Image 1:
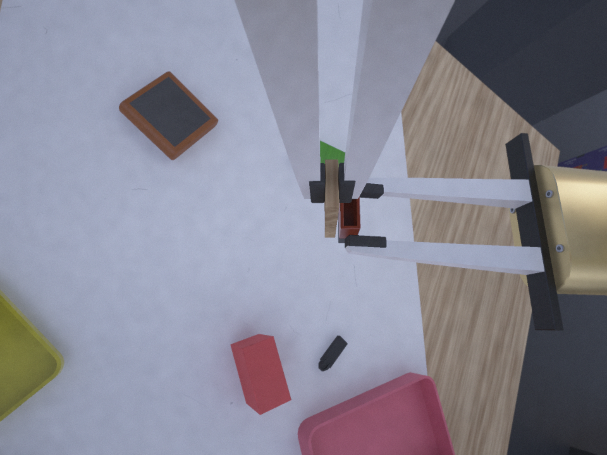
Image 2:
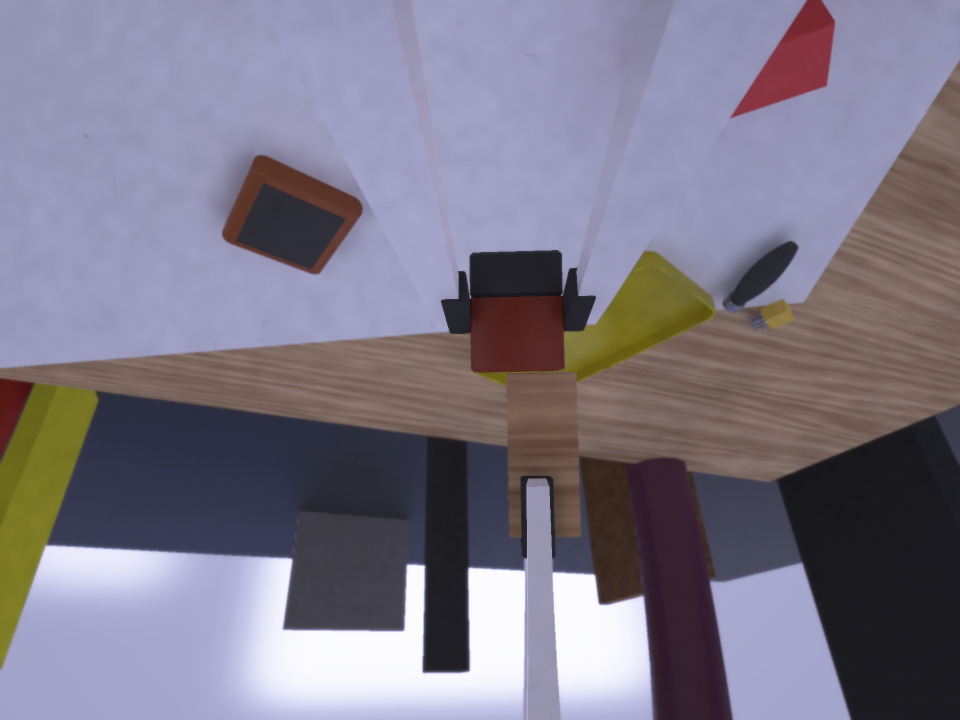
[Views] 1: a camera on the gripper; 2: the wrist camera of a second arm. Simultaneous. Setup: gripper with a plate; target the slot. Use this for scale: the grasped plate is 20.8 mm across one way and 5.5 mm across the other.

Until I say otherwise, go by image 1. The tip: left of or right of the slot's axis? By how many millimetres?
Left, 9.8 mm
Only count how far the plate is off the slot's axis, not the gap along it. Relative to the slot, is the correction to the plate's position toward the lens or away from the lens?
Away from the lens
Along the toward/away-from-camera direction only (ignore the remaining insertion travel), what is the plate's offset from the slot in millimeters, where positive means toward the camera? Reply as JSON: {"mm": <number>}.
{"mm": 8.8}
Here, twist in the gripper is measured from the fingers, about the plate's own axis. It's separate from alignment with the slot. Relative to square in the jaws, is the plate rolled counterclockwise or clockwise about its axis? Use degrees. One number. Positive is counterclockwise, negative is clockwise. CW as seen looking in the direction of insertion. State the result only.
0
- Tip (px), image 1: (329, 218)
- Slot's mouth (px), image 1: (350, 205)
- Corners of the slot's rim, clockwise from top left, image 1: (343, 186), (356, 186), (357, 225), (344, 225)
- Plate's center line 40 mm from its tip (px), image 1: (331, 190)
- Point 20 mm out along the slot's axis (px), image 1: (353, 191)
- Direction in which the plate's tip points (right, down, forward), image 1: [0.05, 0.27, 0.96]
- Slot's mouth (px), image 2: (517, 371)
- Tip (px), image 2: (540, 372)
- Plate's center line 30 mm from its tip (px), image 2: (543, 473)
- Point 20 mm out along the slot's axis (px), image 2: (518, 441)
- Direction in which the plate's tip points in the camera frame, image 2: [-0.02, -1.00, 0.07]
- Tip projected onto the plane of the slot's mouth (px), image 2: (540, 372)
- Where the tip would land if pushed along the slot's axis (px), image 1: (329, 218)
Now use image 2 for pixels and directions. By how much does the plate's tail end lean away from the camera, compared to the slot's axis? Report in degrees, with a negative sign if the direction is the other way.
0
